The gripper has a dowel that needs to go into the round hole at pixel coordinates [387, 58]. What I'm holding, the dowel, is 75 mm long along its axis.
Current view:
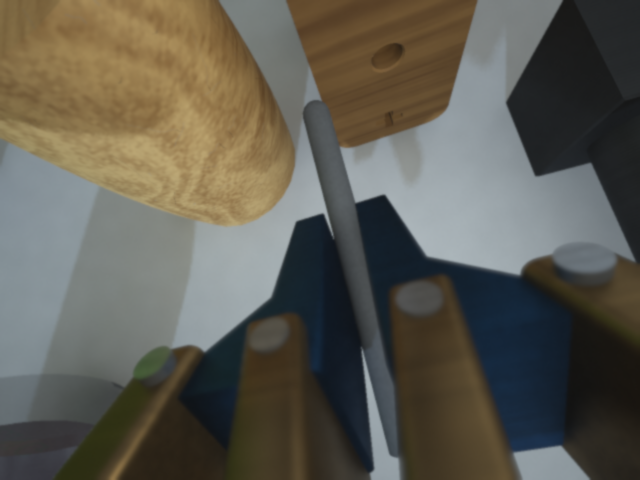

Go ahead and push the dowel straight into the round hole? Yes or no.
No. Move the dowel 18.8 mm right and 2.5 mm toward the camera. Then guide it straight in.
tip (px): [313, 103]
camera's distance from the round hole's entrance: 8.2 cm
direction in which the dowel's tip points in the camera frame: [-0.23, -0.94, 0.25]
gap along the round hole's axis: 1.5 mm
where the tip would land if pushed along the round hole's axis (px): [311, 98]
